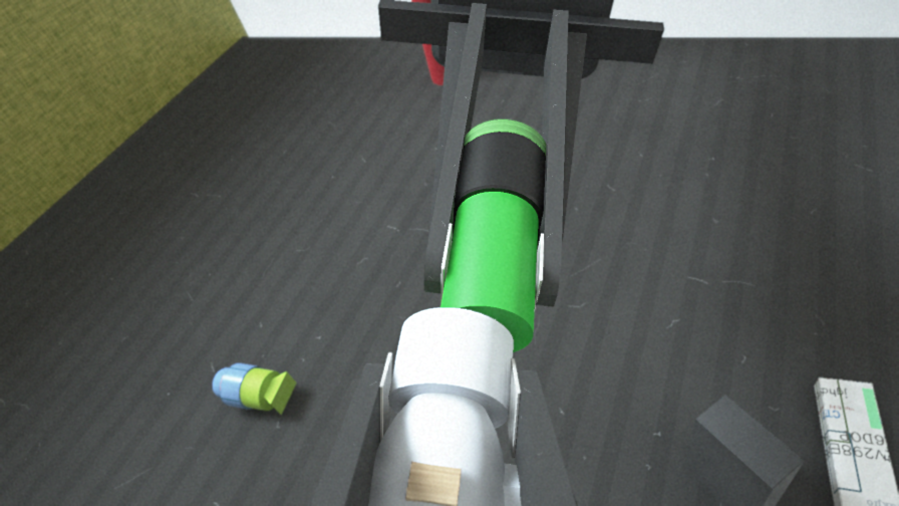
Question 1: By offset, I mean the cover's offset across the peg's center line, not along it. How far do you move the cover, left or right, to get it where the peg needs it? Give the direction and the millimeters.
7 mm right
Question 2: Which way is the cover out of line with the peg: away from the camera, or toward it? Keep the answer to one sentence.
It is out of line away from the camera.
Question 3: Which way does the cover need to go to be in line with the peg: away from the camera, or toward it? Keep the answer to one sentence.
It needs to go toward the camera.
